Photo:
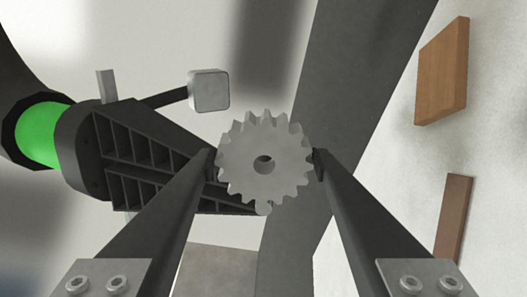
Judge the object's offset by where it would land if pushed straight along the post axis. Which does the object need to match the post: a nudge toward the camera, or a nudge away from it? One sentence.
It needs a nudge away from the camera.
